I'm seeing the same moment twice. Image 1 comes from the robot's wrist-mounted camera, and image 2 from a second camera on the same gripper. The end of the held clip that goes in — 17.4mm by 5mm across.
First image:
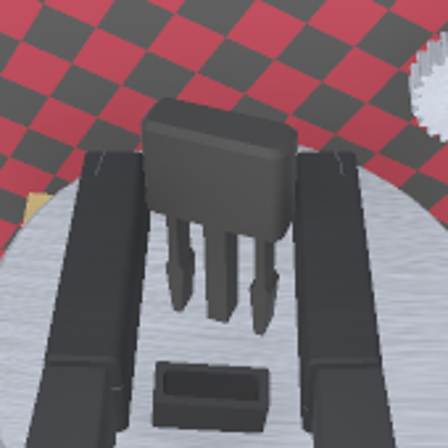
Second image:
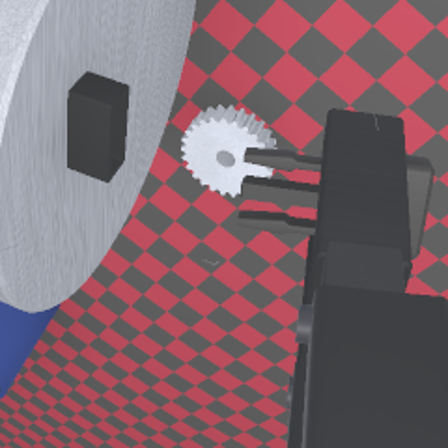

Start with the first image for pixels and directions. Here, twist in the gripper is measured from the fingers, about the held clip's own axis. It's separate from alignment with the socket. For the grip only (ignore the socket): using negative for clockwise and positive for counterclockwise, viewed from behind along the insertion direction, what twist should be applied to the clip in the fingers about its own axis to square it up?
20°
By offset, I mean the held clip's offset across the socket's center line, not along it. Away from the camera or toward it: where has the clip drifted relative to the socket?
Toward it
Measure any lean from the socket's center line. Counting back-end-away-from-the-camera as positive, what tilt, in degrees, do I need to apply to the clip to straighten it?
-9 degrees
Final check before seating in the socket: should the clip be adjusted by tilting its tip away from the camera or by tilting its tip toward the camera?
It should be adjusted by tilting its tip 9° away from the camera.
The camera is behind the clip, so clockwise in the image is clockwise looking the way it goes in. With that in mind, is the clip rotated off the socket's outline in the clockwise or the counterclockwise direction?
It's rotated off in the clockwise direction.
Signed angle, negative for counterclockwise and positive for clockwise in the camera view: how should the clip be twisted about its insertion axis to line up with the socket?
-20°
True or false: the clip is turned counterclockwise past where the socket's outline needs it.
False
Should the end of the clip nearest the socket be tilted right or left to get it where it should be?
left
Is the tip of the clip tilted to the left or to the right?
The tip is tilted to the right.
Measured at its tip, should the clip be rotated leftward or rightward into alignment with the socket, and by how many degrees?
Leftward, 7°
